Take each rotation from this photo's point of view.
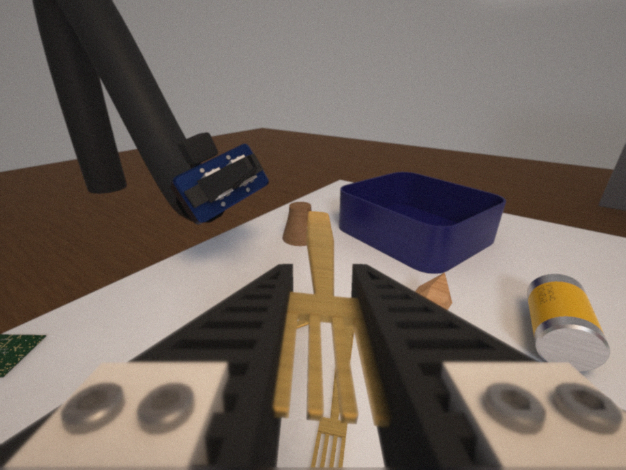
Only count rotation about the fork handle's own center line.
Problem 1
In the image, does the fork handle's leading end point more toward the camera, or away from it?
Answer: Away

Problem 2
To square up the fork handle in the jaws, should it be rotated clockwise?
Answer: No
